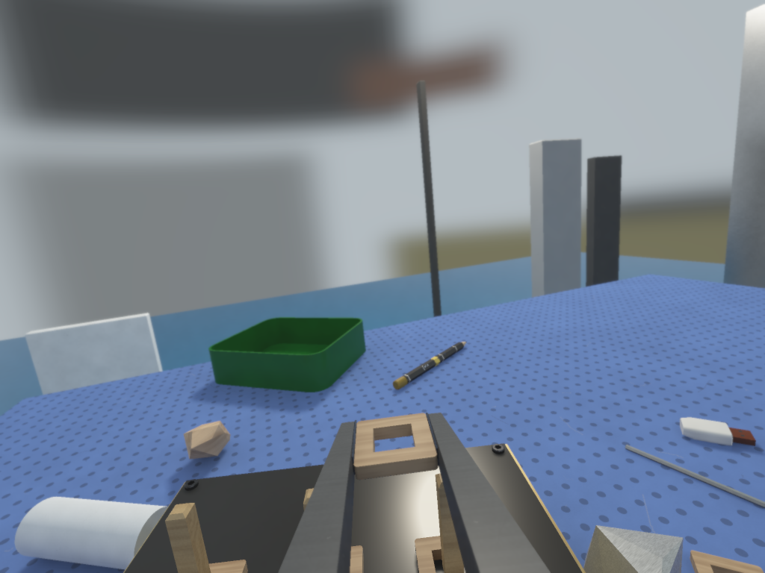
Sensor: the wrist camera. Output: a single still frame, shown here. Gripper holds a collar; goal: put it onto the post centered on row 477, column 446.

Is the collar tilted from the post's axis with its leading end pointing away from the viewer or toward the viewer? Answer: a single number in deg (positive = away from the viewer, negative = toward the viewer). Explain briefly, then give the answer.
Leading end at [394, 449]
10 mm back along its center line: [391, 422]
If it were straight, that would be at [392, 422]
The difference has a component of 0.2 px away from the viewer
At about 1.71 px/mm, that's 0.2 / 1.71 = 0.1 mm
Its tail end leans asin(0.1 / 10) = 1° that way, so its leading end points toward the viewer
Answer: -1
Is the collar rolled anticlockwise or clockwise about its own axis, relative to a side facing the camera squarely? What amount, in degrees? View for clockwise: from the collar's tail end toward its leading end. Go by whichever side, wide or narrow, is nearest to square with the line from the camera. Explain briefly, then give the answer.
Across its leading end, its midline runs from [357, 454] to [432, 444]
Square to the camera, that would run from [357, 455] to [432, 444]
So it's rolled about 1° clockwise
Answer: clockwise, 1°
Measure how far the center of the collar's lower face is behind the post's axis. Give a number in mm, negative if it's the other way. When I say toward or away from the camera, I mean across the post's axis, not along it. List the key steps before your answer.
Leading end at [394, 449], post at [446, 477]
Gap along the axis ≈ 13.9 mm
Pushed straight on, it lands at [398, 485]
Its miss has a component of 6.0 px toward the viewer
Scale that way ≈ 2.1 px/mm
Offset = 6.0 / 2.1 = 2.9 mm
Answer: -2.9
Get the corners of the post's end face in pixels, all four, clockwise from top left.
[438, 473], [451, 472], [453, 480], [441, 482]
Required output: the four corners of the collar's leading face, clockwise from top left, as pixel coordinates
[358, 433], [426, 424], [438, 470], [355, 481]
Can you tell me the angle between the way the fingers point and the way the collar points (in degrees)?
90°
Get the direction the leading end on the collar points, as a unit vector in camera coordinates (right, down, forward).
[0.12, 0.98, 0.18]
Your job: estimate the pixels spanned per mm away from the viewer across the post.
2.1
